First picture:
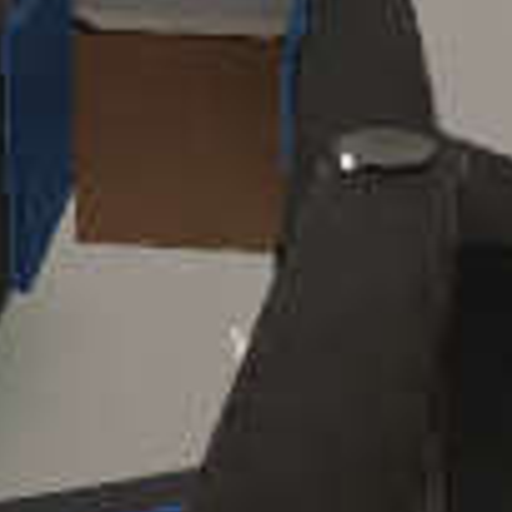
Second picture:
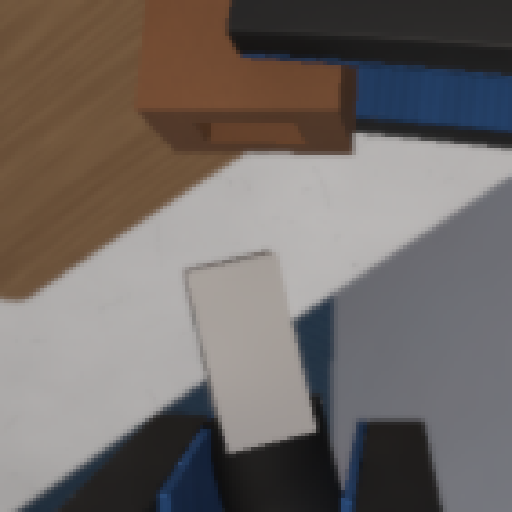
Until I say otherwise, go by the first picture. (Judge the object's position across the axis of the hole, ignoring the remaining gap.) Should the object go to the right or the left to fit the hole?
It should go to the left.

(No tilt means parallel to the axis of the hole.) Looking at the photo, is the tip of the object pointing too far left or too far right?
It's pointing too far left.

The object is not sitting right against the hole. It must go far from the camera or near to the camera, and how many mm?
Near to the camera, by 2.2 mm.

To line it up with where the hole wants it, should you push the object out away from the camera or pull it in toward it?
Pull in

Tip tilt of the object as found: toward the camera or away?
As found, the tip is tilted 14° away from the camera.
